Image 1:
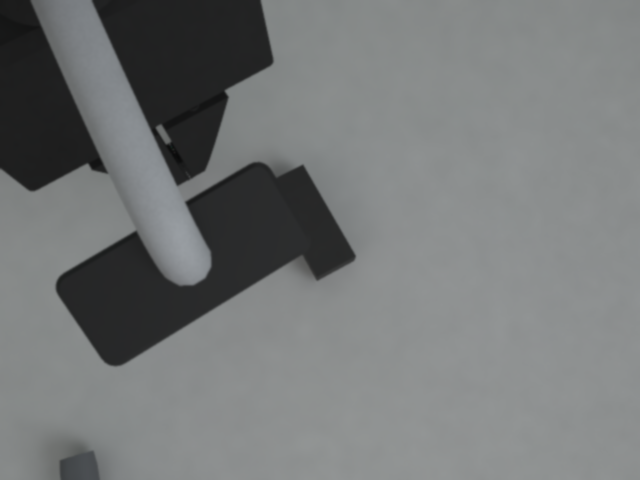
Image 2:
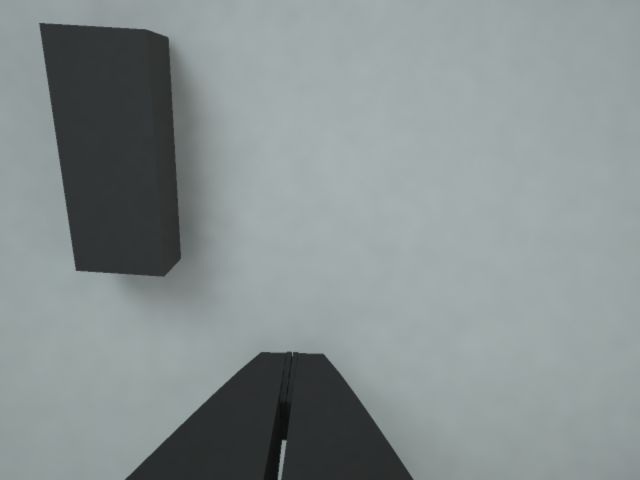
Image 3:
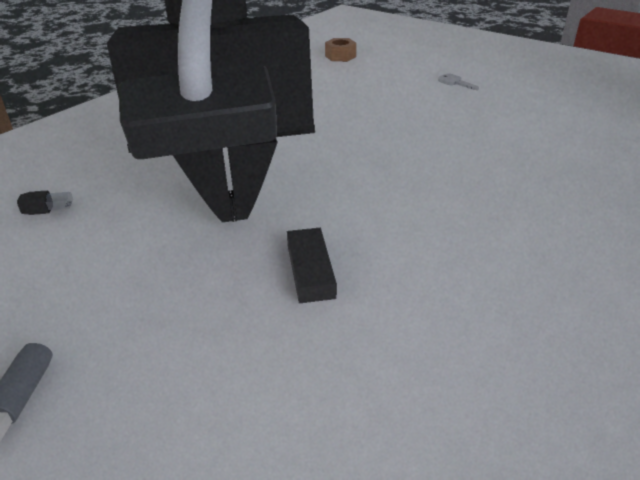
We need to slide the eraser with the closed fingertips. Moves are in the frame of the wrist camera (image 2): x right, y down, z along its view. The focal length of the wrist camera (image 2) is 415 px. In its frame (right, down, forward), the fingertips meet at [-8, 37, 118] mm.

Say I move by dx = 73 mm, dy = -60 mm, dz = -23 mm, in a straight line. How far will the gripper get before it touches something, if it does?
All the way

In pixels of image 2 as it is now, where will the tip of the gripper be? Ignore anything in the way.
[610, 137]

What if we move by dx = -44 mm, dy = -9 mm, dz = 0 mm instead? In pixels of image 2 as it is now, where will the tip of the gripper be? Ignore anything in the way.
[137, 336]
